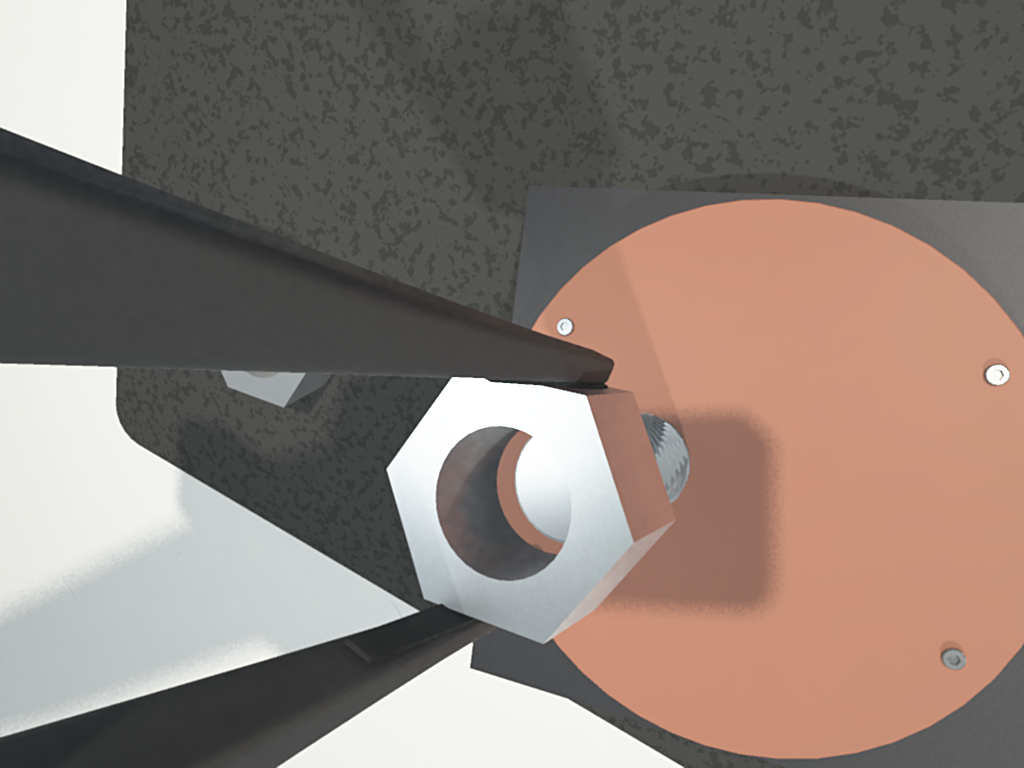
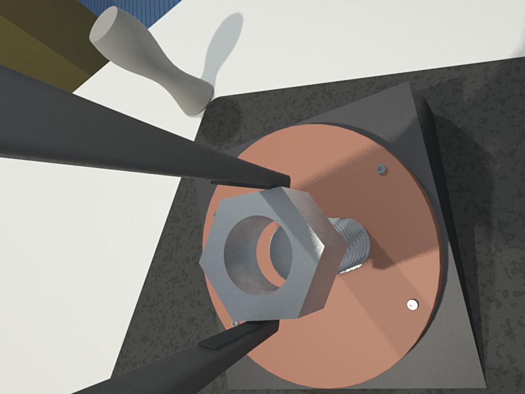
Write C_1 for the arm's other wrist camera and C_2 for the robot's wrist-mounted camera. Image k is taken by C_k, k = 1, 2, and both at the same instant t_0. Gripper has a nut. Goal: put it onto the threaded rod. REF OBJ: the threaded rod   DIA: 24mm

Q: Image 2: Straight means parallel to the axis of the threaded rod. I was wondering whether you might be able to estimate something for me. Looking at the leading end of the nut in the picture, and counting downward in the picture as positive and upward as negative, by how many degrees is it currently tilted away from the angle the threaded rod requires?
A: +2°

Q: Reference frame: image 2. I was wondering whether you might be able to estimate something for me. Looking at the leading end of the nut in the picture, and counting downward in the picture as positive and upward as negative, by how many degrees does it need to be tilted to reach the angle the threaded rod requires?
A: -2°

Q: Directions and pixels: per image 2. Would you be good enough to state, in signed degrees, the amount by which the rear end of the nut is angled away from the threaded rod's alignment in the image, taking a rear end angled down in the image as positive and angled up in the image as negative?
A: -2°

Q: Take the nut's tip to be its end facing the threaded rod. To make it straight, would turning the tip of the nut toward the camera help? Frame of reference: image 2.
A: Yes

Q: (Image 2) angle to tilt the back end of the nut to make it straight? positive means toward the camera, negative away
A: -3°

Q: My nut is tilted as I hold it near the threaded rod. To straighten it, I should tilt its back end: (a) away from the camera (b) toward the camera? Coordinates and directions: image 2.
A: a
